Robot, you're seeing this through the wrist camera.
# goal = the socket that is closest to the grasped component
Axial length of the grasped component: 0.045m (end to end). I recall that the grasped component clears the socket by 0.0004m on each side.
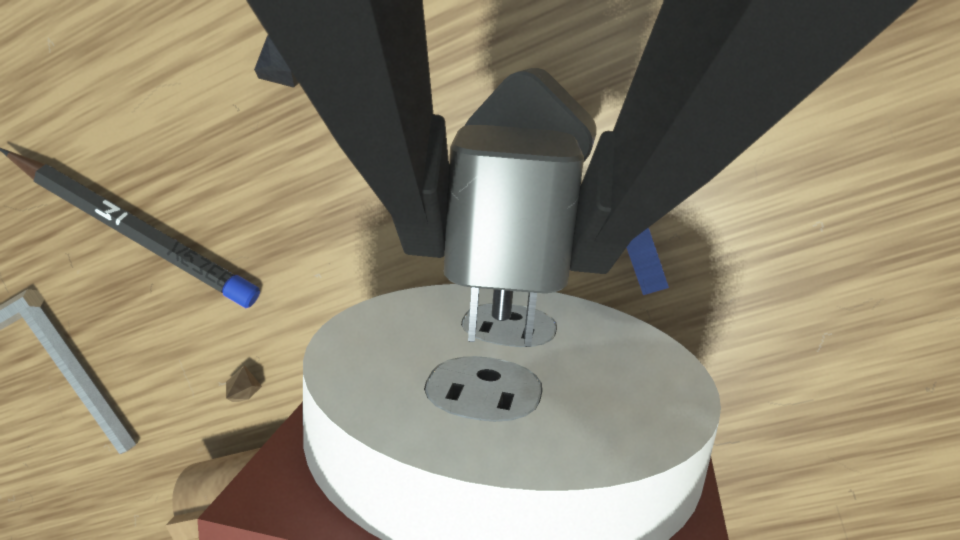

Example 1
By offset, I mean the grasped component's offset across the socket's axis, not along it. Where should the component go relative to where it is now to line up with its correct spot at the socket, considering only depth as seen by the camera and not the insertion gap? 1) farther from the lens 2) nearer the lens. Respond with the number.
1
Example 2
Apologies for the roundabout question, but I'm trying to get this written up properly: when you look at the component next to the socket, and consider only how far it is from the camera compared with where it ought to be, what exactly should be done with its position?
Move it farther from the camera
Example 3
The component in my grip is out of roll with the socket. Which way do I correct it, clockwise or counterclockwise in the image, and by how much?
Clockwise, by 9°.
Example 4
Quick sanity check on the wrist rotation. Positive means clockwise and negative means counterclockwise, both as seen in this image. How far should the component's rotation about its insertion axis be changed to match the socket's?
9°
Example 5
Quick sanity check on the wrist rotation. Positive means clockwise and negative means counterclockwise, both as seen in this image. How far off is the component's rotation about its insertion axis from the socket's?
-9°
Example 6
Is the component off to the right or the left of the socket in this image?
The right
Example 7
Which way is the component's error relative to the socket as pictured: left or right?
Right
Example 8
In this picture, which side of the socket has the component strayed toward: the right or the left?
It has strayed toward the right.
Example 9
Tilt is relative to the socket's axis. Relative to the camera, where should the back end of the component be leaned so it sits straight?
Away from the camera
